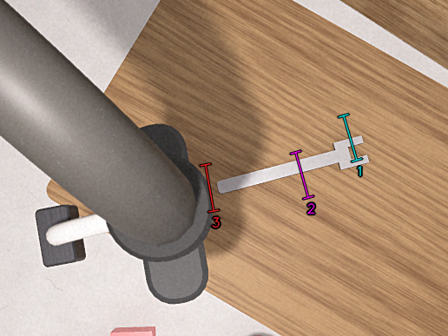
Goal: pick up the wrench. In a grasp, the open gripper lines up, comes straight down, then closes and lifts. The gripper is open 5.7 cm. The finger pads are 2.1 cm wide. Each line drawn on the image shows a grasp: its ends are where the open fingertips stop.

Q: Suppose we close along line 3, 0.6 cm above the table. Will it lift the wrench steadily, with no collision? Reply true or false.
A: false
